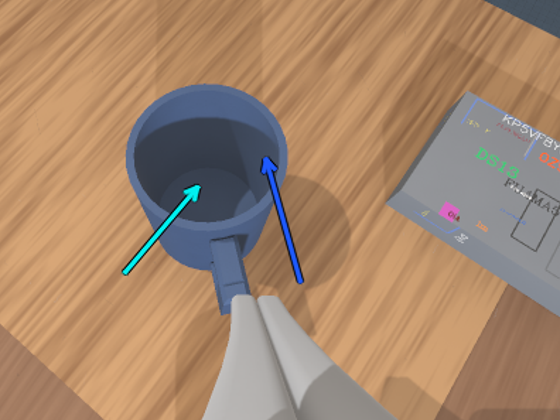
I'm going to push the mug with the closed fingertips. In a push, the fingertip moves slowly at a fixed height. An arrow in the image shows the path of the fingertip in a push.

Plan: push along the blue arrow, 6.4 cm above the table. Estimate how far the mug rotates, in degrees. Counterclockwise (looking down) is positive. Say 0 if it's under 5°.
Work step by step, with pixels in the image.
The push goes from (300, 281) to (266, 159).
In the image, it goes mostly up.
The center of mass is at (210, 205). Projected to the push's height, it's at (209, 186).
The push's line passes right of the center of mass.
Pushing up, right of the center of mass, turns it counterclockwise.
Answer: 29
